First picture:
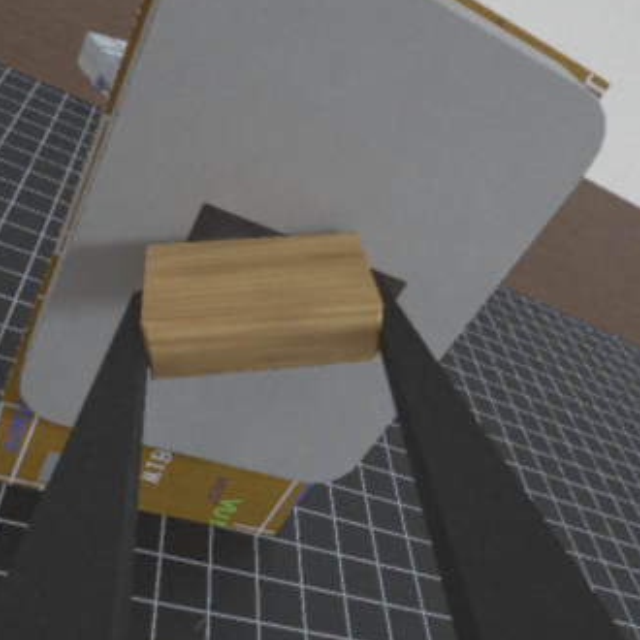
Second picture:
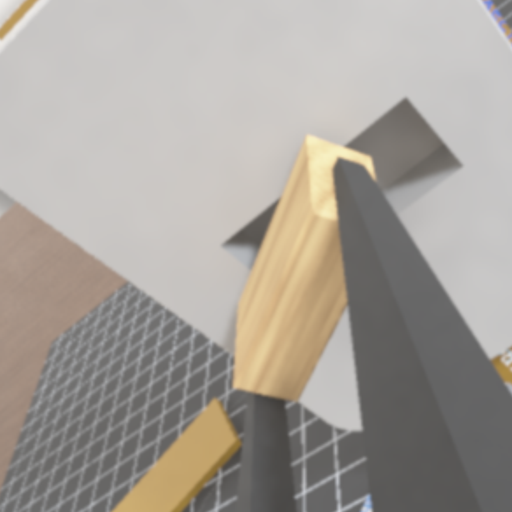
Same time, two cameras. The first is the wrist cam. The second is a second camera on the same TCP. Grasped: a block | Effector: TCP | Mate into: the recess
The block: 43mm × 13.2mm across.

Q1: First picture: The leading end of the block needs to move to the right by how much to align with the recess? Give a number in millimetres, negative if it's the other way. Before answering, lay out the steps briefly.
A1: Leading end at [255, 263], recess at [291, 280]
Gap along the axis ≈ 1.5 mm
Pushed straight in, it lands at [254, 259]
Its miss has a component of 33.9 px to the left
Scale that way ≈ 4.61 px/mm
Offset = 33.9 / 4.61 = 7.4 mm
=> +7.4
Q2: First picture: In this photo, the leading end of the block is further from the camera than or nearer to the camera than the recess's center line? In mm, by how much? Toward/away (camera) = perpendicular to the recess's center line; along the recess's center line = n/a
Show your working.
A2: The first picture: leading end at [255, 263], recess at [291, 280]
The second picture: leading end at [300, 232], recess at [339, 206]
Let g be the gap along the axis, d the offset away from the first picture's camera, and s the offset to the right in the first picture
s ≈ -7.3 mm
In the first picture it looks -4.8 mm out along the axis: 0.57 g + 0.82 d + 0.03 s = -4.8
In the second picture it looks -9.0 mm across the axis (right is positive): 0.91 d + 0.42 s = -9.0
Solving: g = 1.3 mm, d = -6.5 mm
=> nearer, 6.5 mm
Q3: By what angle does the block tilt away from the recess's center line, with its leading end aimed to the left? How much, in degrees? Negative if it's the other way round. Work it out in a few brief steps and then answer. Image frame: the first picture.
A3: Leading end at [255, 263]
20 mm back along its center line: [262, 319]
If it were straight, that would be at [261, 321]
The difference has a component of 1.3 px to the right
At about 5.25 px/mm, that's 1.3 / 5.25 = 0.2 mm
Its back end leans asin(0.2 / 20) = 1° that way, so its leading end points to the left
=> +1
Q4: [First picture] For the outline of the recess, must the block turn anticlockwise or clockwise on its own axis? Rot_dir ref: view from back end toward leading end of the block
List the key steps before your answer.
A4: Across its leading end, its midline runs from [156, 270] to [351, 257]
Matched to the recess, that would run from [161, 229] to [339, 294]
So it's rolled about 28° anticlockwise
=> clockwise
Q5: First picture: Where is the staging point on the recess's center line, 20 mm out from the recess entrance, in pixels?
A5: [302, 337]
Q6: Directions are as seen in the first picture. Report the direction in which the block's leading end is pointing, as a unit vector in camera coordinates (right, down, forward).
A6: [-0.15, -0.62, 0.77]
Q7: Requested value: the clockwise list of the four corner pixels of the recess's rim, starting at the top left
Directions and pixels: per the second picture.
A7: [220, 245], [406, 96], [463, 166], [284, 298]
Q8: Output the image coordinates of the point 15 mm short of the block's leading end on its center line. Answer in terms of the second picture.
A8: [302, 274]
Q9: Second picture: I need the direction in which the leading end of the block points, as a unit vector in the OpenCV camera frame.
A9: [-0.10, -0.63, 0.77]
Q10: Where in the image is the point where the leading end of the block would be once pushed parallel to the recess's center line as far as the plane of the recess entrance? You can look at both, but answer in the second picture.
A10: [299, 228]
